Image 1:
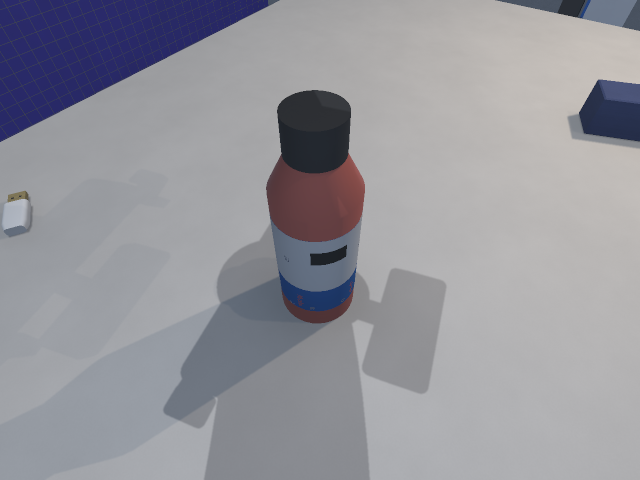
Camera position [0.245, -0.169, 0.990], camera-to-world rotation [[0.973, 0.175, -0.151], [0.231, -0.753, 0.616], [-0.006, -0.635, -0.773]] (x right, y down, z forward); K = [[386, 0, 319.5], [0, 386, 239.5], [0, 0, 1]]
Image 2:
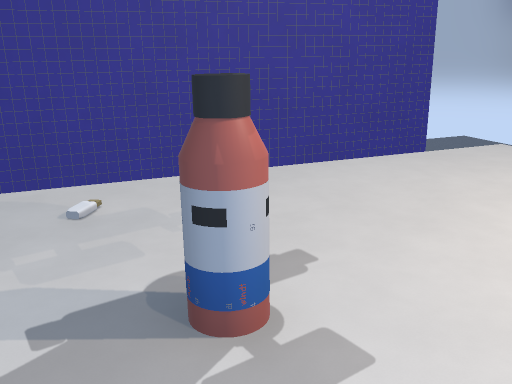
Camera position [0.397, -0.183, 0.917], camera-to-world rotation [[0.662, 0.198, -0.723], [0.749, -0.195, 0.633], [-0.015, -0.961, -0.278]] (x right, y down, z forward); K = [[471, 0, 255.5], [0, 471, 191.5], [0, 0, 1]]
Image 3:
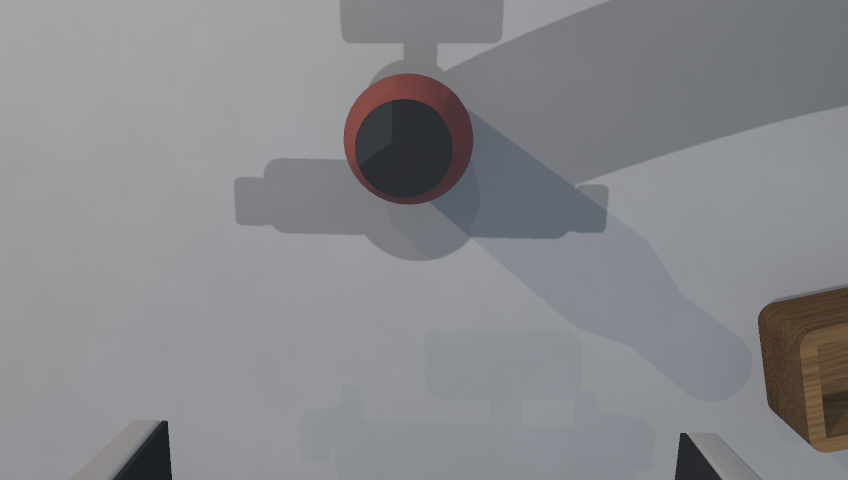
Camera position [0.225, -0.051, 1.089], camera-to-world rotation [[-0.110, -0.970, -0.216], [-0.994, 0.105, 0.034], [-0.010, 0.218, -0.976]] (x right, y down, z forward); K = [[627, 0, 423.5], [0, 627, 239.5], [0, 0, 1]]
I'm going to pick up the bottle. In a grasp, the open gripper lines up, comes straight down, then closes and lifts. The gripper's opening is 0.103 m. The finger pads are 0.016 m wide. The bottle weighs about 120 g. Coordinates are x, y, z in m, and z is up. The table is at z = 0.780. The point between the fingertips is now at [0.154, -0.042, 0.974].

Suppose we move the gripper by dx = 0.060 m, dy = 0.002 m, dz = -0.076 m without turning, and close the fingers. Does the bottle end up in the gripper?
Yes

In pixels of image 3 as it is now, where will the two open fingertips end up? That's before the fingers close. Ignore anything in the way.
[229, 140] and [569, 147]

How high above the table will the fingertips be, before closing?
0.118 m
